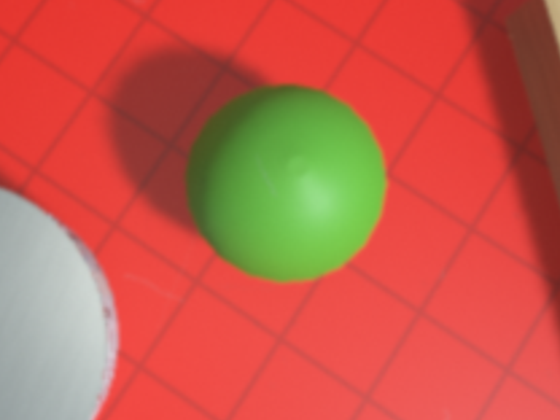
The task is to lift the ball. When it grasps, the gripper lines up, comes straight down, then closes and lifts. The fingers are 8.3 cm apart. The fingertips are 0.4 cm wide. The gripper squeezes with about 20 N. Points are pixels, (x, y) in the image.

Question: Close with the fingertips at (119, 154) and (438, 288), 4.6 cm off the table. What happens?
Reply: It slips out of the fingers as they lift.
